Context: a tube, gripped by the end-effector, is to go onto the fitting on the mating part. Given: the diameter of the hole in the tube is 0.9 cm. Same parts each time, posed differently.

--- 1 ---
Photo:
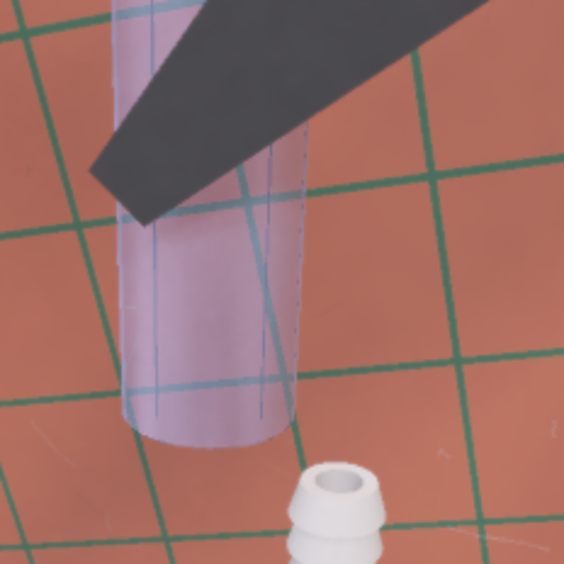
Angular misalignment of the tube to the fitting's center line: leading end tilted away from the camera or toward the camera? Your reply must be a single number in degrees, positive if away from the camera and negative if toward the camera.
-2
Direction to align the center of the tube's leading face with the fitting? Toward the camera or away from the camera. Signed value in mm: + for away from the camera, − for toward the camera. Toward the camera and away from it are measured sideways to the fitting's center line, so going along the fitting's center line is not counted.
-1.4

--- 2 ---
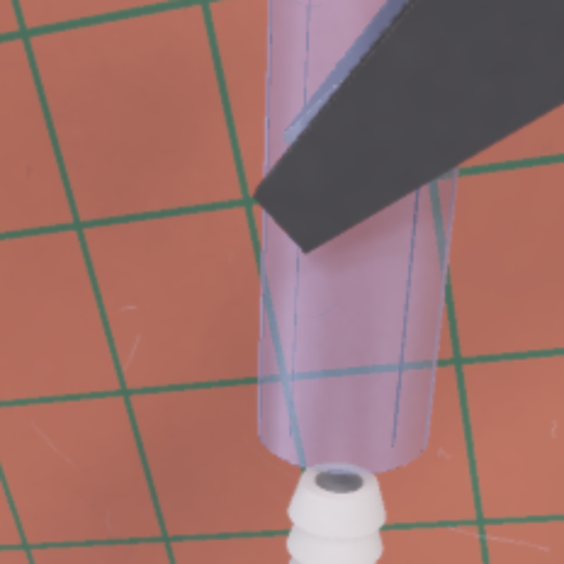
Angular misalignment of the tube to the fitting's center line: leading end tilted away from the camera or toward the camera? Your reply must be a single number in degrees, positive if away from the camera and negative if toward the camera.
0
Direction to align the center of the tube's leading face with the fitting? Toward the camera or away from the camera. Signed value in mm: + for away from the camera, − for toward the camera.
0.0

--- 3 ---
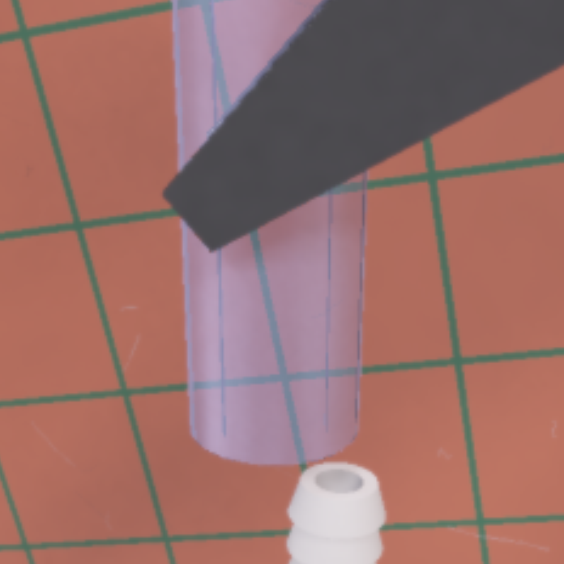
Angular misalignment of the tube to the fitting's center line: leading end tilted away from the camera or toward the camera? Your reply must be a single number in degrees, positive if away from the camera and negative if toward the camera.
-1
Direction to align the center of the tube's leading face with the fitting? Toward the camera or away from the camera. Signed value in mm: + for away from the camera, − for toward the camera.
-2.1

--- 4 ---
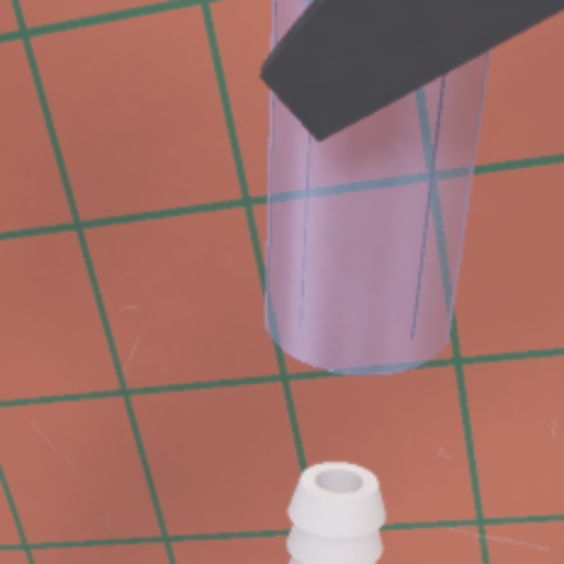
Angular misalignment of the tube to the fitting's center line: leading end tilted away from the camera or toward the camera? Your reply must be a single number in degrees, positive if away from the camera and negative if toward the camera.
10
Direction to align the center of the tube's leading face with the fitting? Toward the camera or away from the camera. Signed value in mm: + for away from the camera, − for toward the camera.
2.2
